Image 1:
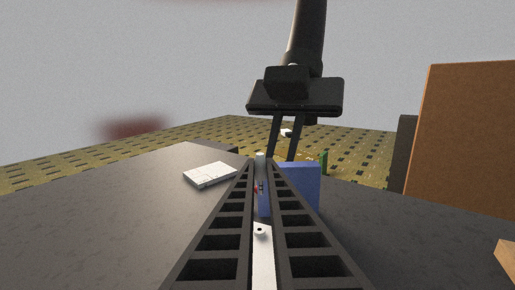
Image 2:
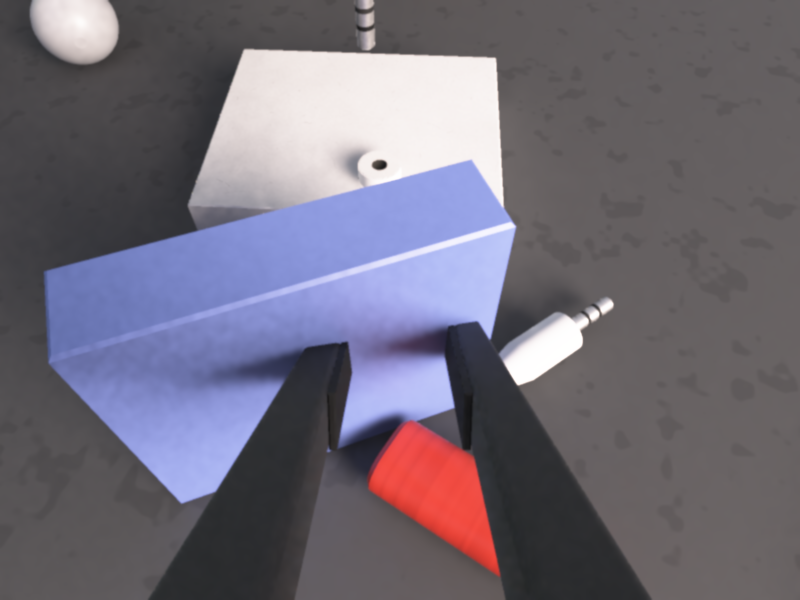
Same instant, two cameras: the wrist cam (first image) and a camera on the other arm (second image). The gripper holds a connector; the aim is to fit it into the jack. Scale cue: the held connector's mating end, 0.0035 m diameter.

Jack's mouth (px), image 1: (259, 229)
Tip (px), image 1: (261, 193)
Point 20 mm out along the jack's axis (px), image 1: (258, 209)
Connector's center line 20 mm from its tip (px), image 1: (260, 171)
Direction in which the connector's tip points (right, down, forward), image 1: [0.03, 0.95, 0.31]
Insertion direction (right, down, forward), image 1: [0.03, 0.95, 0.31]
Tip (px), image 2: (366, 46)
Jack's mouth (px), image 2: (379, 164)
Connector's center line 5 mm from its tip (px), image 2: (364, 22)
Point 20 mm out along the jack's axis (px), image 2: (376, 96)
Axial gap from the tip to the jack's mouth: 34 mm
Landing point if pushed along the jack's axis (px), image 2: (372, 172)
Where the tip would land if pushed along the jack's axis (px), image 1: (262, 227)

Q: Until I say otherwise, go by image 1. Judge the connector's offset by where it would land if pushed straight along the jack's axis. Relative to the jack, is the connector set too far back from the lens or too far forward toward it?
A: Too far back from the lens, 2 mm.

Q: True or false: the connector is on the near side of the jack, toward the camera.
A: False
